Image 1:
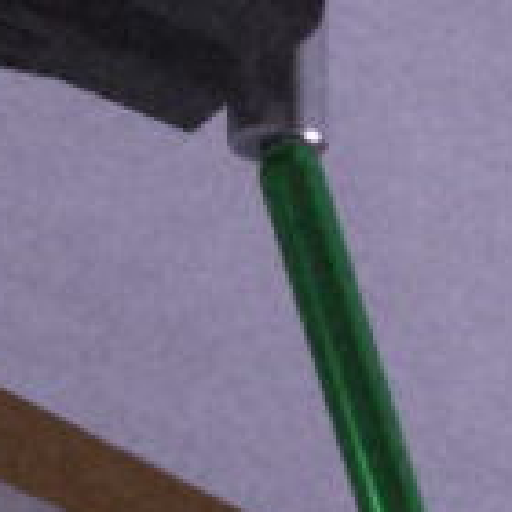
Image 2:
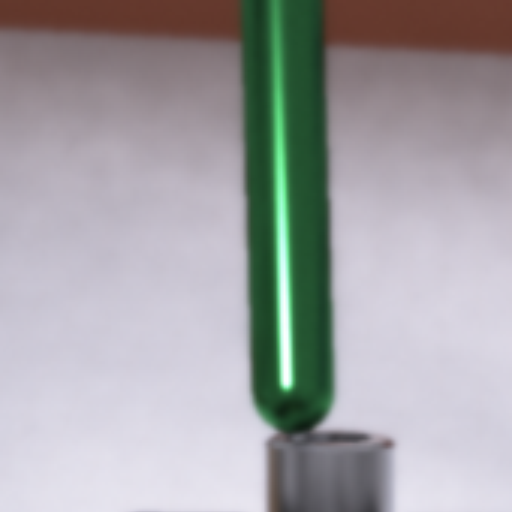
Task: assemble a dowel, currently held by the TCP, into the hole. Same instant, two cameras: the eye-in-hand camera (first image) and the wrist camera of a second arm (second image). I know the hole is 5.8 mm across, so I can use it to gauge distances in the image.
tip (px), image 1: [281, 143]
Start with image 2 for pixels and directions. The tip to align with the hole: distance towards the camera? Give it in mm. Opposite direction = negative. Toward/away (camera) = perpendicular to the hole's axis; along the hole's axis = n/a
-1
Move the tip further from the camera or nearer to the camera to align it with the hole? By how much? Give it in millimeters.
1 mm further
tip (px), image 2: [294, 433]
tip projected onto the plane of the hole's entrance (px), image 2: [294, 438]
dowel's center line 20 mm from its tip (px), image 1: [351, 375]
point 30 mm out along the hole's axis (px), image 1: [277, 500]
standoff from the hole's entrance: 0 mm
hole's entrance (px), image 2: [330, 437]
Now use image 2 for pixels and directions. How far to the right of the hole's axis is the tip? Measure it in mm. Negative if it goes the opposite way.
-2
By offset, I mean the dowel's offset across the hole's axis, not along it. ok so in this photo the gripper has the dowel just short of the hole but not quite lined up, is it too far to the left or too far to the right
too far to the left
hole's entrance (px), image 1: [278, 149]
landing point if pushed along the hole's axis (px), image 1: [281, 139]
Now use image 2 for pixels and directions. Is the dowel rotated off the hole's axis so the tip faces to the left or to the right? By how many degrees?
1° right
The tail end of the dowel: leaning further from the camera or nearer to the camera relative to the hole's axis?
further
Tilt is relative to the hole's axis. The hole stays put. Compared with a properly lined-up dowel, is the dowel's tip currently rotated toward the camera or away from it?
The tip is rotated 18° toward the camera.
